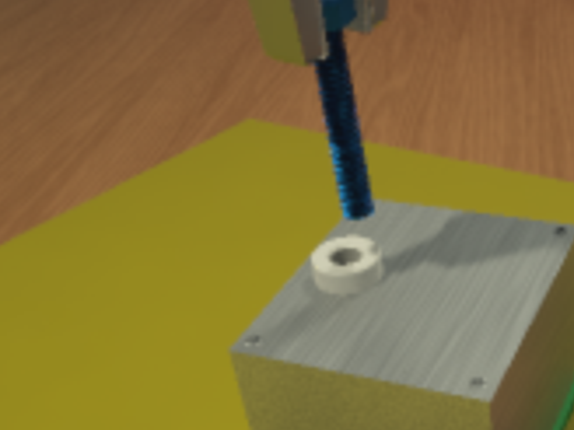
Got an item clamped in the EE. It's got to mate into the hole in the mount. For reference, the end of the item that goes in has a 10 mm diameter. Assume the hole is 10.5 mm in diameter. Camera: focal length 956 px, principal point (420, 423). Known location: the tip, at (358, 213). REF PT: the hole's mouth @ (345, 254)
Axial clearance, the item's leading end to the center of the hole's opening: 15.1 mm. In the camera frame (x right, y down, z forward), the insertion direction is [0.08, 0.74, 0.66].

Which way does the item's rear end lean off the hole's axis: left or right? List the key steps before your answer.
Tip at (358, 213)
50 mm back along its center line: (328, 45)
If it were straight, that would be at (335, 46)
The difference has a component of 7.2 px left
At about 3.74 px/mm, that's 7.2 / 3.74 = 1.9 mm
Its rear end leans asin(1.9 / 50) = 2° that way, so its tip points right
Final answer: left

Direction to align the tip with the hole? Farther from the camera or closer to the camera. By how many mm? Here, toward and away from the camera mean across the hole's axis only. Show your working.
Tip at (358, 213), hole at (345, 254)
Gap along the axis ≈ 15.1 mm
Pushed straight in, it lands at (364, 255)
Its miss has a component of 4.3 px closer to the camera
Scale that way ≈ 1.68 px/mm
Offset = 4.3 / 1.68 = 2.6 mm
Final answer: farther, 2.6 mm
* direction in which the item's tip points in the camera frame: [0.12, 0.76, 0.64]
